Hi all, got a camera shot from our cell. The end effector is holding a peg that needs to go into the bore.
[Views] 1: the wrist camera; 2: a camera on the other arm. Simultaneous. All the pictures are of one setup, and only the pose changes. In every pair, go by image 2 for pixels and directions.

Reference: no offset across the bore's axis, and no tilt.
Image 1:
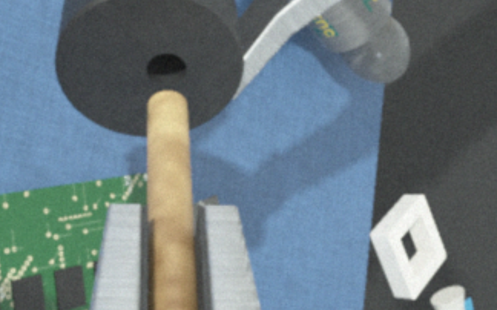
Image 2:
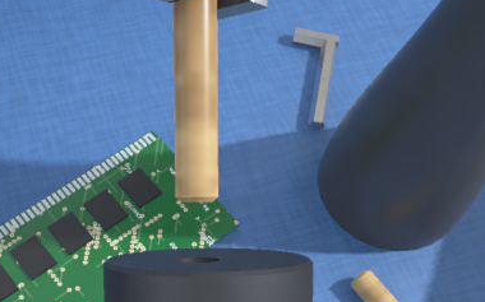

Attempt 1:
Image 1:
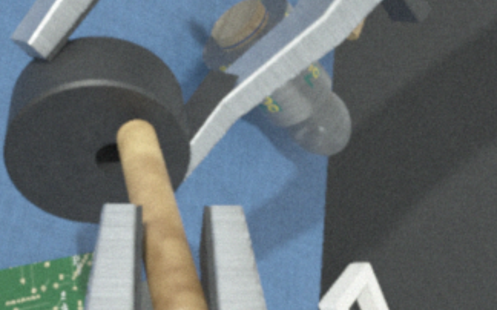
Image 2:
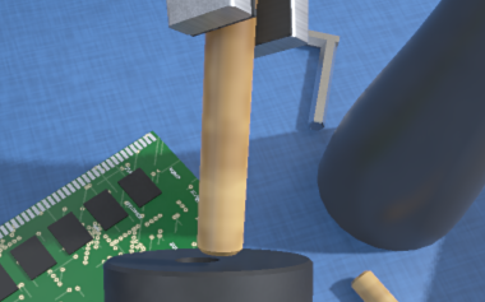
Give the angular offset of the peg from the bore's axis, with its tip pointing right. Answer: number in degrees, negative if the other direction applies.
-3
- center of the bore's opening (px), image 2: (197, 259)

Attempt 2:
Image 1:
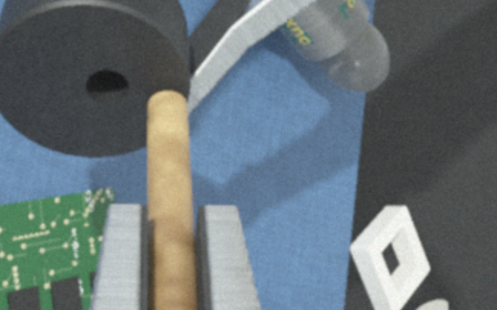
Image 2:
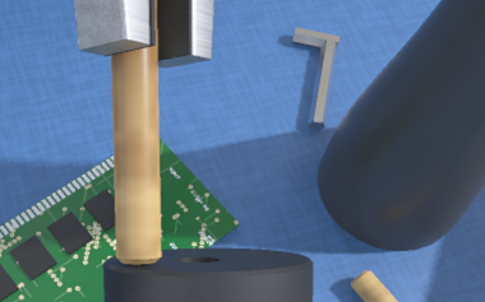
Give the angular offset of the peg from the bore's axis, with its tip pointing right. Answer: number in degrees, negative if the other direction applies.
0
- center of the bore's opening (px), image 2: (197, 259)
